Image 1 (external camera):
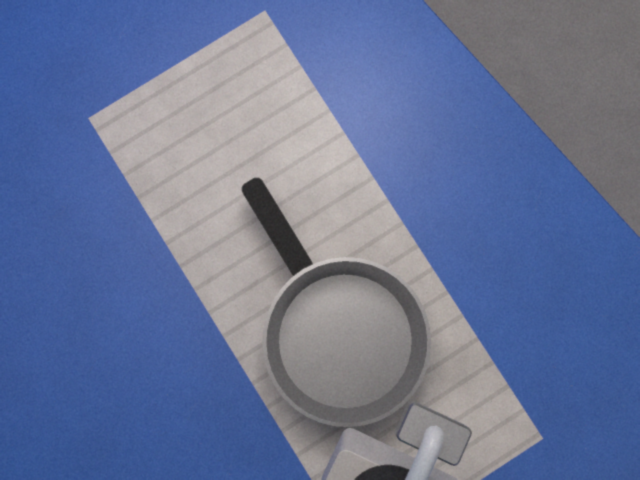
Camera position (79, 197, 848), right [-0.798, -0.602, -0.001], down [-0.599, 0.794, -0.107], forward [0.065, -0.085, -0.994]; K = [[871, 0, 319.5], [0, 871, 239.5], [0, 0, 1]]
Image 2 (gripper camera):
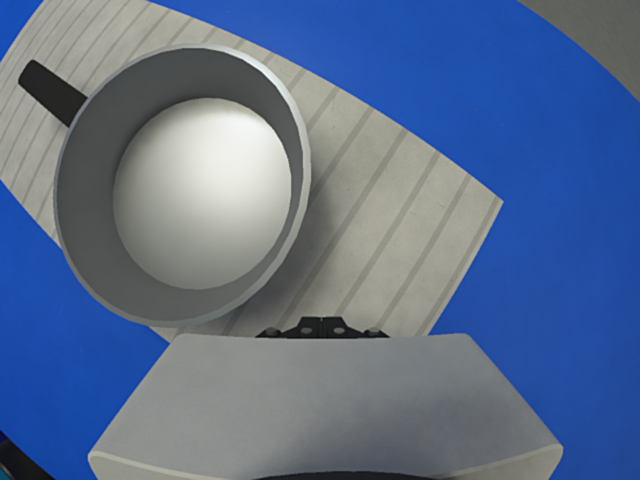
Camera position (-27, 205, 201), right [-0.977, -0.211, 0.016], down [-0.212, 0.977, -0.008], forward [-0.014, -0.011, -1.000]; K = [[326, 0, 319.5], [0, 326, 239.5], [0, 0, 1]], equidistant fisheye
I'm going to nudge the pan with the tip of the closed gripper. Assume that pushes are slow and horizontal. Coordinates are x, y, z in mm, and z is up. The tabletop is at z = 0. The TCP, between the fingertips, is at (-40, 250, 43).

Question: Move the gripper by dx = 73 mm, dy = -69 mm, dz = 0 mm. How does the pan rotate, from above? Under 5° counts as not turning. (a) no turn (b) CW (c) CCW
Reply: c

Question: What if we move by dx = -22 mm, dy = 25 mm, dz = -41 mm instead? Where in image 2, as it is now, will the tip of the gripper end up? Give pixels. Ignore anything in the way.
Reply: (345, 361)

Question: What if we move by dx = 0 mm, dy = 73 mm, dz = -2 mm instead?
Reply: (294, 450)
